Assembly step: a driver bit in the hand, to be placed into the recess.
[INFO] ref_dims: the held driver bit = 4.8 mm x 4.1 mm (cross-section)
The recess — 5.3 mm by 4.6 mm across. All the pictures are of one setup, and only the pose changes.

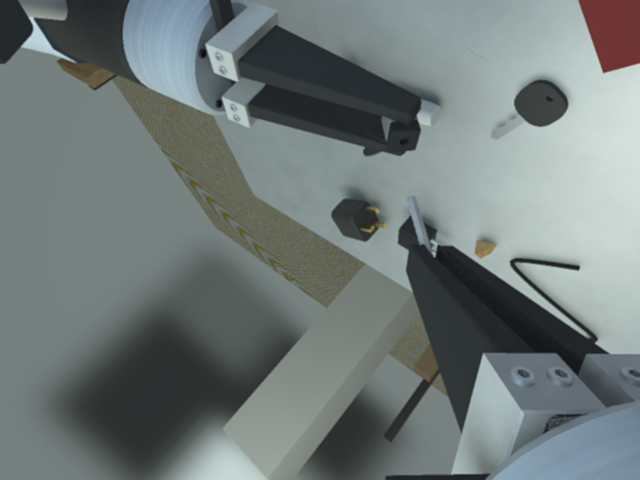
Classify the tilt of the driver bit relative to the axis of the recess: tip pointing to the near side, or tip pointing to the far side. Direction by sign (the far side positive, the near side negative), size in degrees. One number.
-10.9
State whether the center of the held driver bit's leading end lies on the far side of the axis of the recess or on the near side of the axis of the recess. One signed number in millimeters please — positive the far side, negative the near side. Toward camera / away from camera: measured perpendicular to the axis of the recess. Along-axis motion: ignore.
7.5

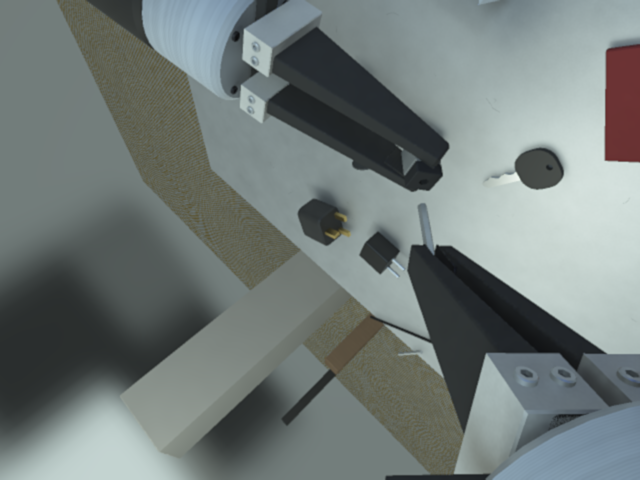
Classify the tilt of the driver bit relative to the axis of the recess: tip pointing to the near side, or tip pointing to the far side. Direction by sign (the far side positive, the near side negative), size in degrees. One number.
10.2
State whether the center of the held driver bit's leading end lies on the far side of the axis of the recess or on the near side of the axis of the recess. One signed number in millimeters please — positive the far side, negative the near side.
3.8

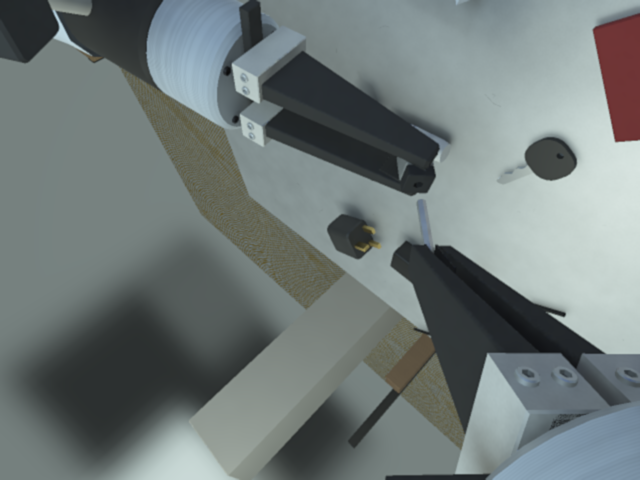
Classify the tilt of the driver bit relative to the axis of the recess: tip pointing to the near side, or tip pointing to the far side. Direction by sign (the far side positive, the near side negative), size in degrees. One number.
0.0
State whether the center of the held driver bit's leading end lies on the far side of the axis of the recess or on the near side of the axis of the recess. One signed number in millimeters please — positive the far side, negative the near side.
0.0

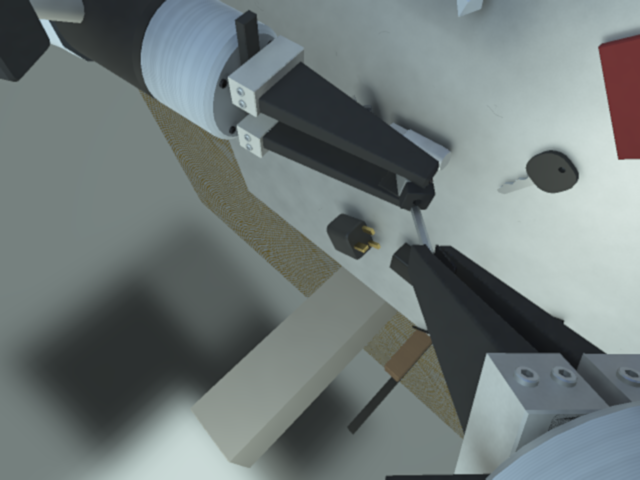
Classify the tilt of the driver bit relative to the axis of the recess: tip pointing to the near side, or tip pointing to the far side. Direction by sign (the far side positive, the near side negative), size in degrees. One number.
12.8
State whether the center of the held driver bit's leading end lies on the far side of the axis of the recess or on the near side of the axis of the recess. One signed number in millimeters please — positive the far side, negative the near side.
3.9

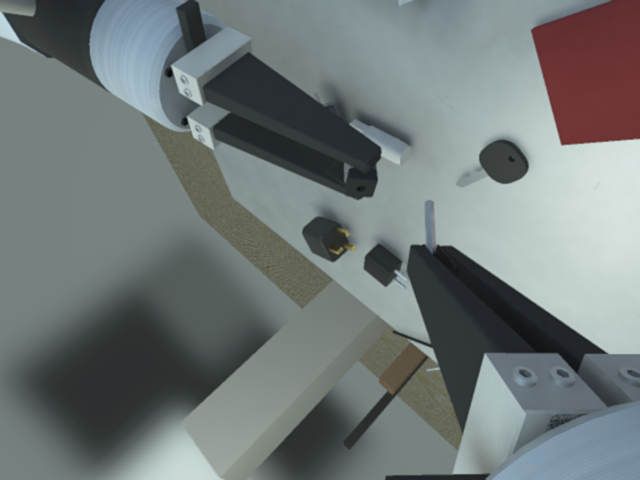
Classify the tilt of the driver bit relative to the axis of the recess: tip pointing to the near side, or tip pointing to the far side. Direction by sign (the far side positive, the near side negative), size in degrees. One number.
2.7
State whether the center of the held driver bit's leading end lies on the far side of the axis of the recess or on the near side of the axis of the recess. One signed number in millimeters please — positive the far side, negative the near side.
10.8

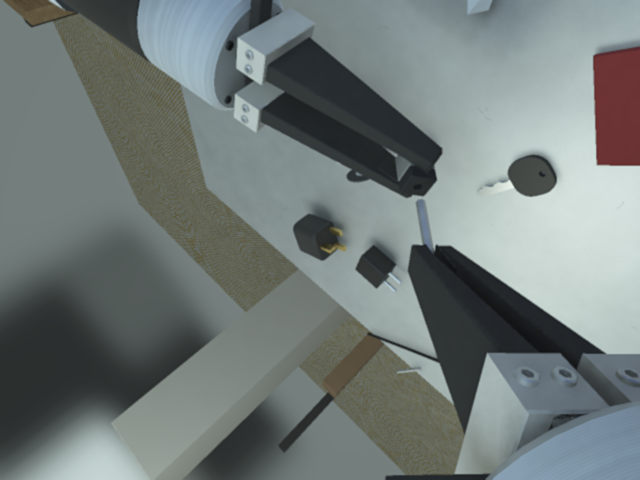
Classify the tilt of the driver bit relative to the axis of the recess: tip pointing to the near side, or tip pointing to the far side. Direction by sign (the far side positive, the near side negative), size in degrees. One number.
-0.2
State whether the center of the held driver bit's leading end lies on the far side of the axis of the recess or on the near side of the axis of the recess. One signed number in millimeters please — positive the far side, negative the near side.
0.2

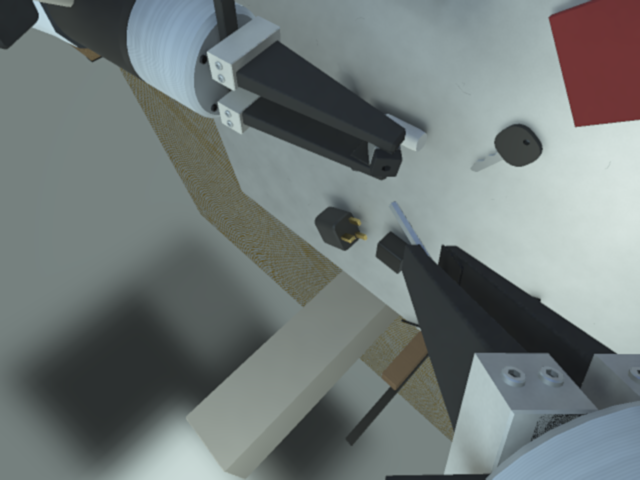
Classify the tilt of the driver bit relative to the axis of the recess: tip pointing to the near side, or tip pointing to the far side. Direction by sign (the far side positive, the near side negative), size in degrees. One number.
-8.9
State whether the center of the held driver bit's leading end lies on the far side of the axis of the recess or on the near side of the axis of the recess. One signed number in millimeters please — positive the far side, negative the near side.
-4.0

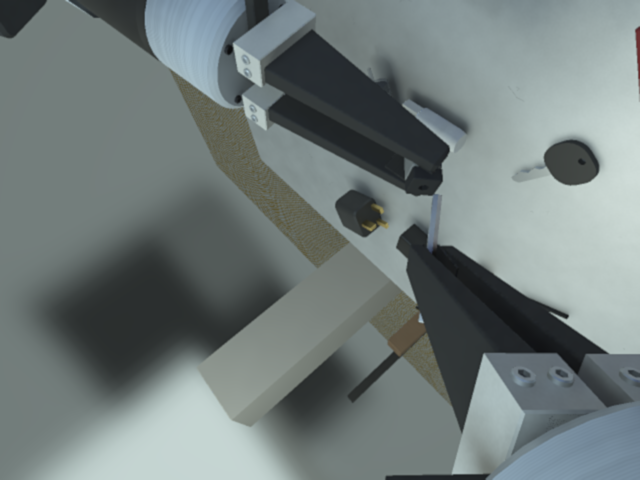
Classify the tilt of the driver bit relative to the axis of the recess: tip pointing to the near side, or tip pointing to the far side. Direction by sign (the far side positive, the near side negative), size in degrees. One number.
-7.2
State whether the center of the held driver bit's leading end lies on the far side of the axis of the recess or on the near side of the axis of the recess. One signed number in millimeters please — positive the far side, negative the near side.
1.9
